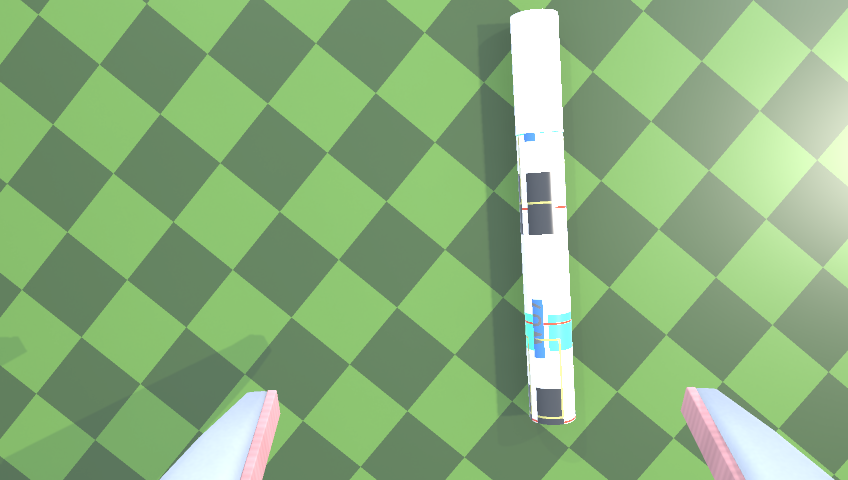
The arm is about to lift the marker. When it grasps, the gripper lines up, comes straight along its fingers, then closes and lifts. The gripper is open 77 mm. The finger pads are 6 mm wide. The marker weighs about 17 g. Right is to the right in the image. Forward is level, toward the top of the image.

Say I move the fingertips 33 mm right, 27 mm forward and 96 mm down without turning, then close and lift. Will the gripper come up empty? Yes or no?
Yes

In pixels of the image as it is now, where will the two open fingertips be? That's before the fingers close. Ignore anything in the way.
(440, 231) and (667, 229)

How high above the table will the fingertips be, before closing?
15 mm
